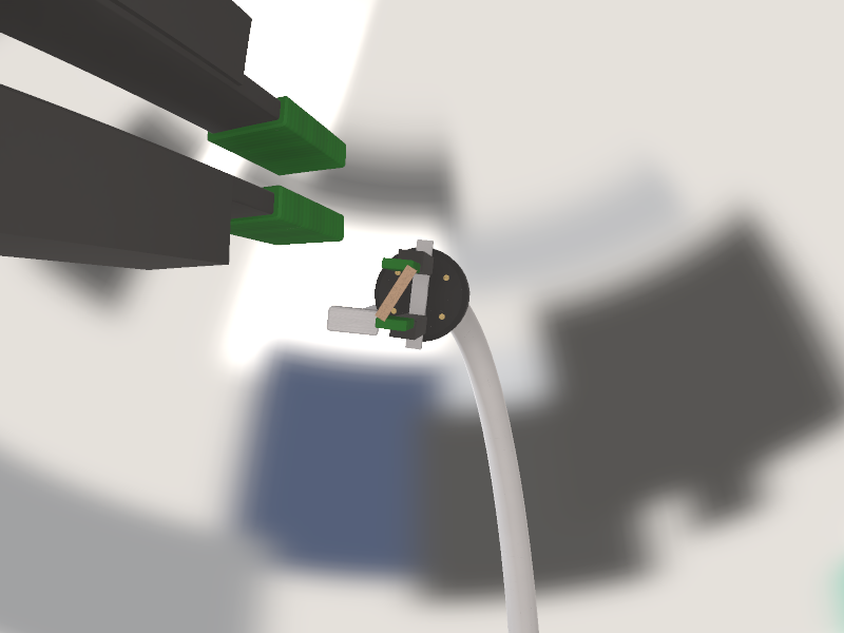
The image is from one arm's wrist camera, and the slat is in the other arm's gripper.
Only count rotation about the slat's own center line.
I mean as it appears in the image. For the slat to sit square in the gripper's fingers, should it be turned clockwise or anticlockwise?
Anticlockwise
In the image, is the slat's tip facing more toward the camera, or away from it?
Toward
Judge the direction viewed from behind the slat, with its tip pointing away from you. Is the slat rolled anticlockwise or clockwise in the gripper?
Anticlockwise
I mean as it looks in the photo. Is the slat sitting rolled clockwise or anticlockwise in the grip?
Clockwise
